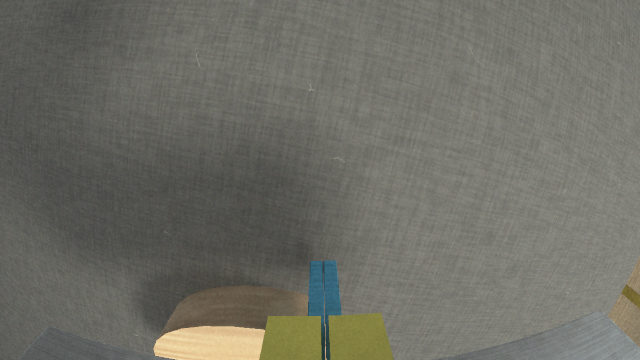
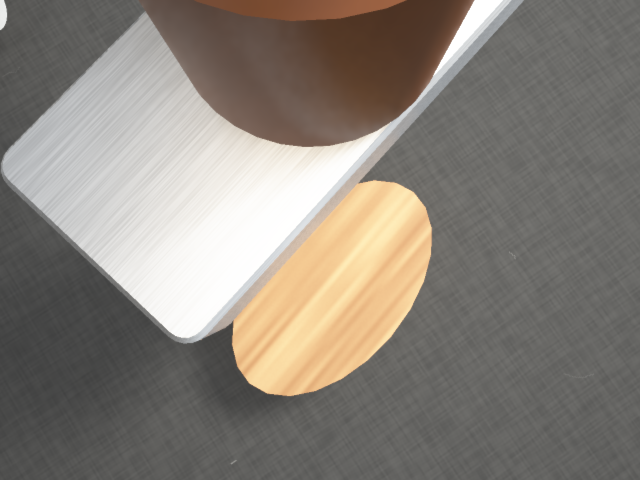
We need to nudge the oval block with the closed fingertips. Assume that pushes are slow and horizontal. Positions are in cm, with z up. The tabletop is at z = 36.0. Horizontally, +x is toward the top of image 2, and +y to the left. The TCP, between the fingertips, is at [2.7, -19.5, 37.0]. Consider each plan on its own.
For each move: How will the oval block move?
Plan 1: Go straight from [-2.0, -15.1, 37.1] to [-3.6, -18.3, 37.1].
It slides, and turns counterclockwise by about 15° (seen from above).
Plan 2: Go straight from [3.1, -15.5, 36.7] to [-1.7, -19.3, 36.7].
It slides along with almost no turn.
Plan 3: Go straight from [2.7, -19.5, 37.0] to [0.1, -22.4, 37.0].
It slides, and turns clockwise by about 25° (seen from above).
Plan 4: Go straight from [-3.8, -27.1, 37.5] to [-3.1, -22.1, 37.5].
It slides along with almost no turn.
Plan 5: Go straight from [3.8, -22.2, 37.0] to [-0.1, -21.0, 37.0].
It slides along with almost no turn.
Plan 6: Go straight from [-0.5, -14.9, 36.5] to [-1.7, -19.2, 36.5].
It slides, and turns clockwise by about 10° (seen from above).
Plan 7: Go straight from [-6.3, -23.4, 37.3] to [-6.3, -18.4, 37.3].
It slides, and turns clockwise by about 25° (seen from above).
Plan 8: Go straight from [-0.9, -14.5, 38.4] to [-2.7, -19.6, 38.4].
It slides along with almost no turn.
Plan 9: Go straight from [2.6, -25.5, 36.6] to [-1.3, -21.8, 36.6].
It slides along with almost no turn.
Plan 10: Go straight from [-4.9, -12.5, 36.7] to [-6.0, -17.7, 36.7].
It slides, and turns counterclockwise by about 20° (seen from above).
